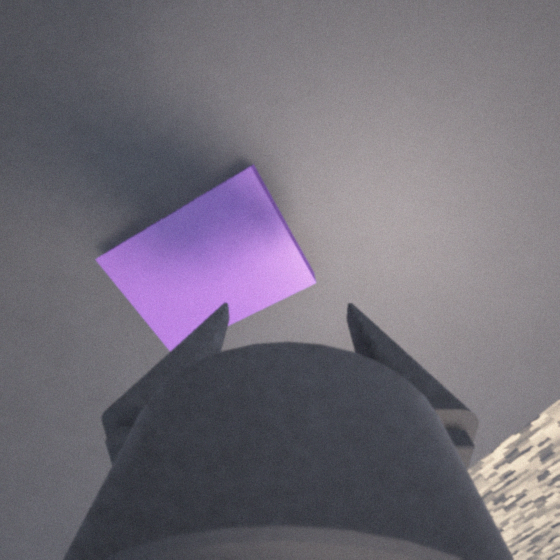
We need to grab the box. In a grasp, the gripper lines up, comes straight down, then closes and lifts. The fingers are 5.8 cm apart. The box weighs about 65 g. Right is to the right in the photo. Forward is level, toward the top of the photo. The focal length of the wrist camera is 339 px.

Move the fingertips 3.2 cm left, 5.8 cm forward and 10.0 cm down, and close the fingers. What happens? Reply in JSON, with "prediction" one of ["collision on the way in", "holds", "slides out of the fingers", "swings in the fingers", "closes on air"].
{"prediction": "slides out of the fingers"}

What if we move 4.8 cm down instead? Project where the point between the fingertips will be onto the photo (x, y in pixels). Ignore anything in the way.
[287, 273]

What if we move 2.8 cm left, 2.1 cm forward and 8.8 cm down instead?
[247, 224]
